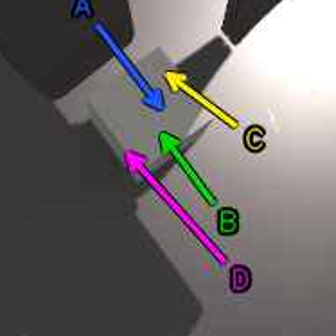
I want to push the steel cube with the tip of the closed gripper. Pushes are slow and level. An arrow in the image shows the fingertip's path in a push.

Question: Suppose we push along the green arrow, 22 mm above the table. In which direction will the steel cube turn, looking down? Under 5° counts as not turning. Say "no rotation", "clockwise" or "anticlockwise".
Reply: no rotation
